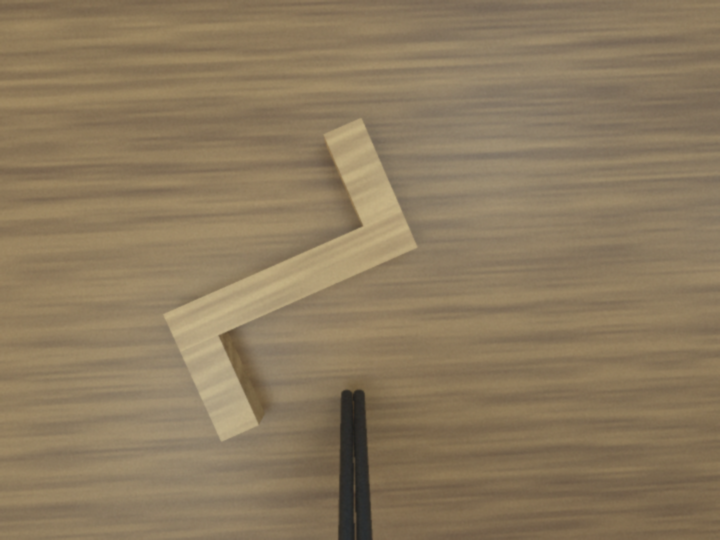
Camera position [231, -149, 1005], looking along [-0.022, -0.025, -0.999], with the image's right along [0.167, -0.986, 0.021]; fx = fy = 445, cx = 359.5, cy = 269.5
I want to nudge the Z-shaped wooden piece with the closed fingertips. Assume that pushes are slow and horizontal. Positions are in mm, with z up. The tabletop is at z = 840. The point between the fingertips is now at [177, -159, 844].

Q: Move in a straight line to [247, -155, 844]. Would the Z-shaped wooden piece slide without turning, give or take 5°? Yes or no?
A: No

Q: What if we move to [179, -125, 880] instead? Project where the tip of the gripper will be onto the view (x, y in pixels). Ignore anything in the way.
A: [232, 426]

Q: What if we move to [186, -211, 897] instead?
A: [567, 478]
